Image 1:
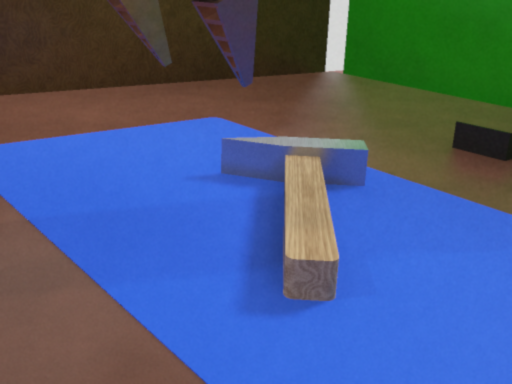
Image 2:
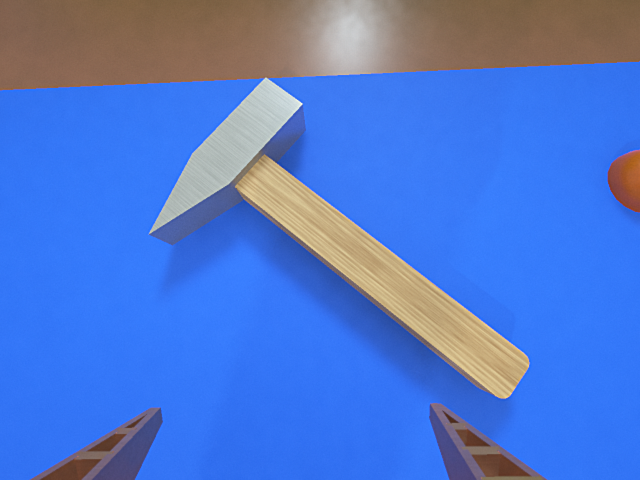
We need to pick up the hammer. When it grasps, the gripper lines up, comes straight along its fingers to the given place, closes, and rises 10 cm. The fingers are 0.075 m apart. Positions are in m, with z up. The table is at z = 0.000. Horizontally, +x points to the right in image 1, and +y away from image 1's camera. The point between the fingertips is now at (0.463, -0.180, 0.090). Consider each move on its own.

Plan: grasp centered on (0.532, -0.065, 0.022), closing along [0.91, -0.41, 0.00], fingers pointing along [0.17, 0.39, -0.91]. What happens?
A finger hits the hammer on the way in.

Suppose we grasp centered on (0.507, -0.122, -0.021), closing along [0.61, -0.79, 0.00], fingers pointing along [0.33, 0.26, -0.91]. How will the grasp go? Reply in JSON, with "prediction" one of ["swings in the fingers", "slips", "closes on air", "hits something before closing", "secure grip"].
{"prediction": "hits something before closing"}
